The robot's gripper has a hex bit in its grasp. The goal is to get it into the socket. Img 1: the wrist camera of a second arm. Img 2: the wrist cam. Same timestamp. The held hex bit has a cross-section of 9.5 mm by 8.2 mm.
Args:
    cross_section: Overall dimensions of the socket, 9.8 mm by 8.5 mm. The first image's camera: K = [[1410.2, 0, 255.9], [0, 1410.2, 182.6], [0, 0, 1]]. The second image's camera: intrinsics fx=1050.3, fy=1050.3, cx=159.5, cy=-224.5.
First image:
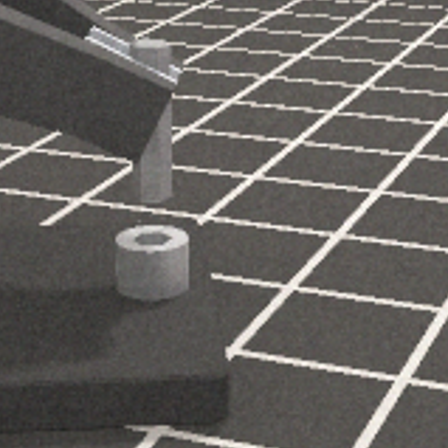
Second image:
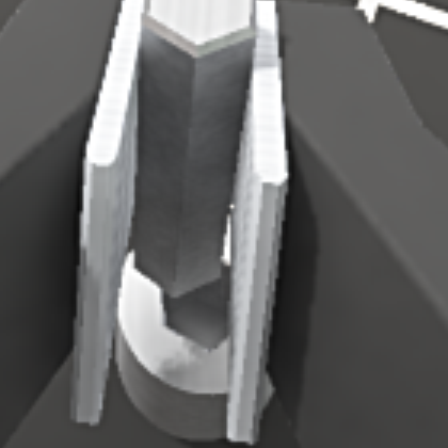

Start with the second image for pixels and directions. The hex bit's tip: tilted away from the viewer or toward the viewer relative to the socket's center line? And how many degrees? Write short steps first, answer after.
Tip at [177, 250]
30 mm back along its center line: [194, 67]
If it were straight, that would be at [194, 67]
The difference has a component of 0.0 px toward the viewer
At about 11.12 px/mm, that's 0.0 / 11.12 = 0.0 mm
Its top leans asin(0.0 / 30) = 0° that way
Final answer: 0°
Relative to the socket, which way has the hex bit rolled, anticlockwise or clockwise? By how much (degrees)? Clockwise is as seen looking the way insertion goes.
clockwise, 9°
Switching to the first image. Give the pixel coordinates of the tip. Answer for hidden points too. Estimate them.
[153, 197]
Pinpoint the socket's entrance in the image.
[151, 238]
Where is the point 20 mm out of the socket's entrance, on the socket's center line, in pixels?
[150, 159]
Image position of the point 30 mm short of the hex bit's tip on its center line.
[150, 77]
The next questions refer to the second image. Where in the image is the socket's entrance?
[205, 297]
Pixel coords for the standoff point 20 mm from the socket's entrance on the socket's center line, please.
[218, 198]
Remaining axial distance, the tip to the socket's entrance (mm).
9.3 mm
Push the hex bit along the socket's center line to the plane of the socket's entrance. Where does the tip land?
[173, 293]
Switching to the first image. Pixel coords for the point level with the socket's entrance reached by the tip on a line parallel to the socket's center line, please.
[153, 233]
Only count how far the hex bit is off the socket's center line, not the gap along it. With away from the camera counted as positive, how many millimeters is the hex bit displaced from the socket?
3.2 mm
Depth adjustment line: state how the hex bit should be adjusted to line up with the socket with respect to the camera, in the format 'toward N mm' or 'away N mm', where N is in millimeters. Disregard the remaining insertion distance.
toward 3.2 mm
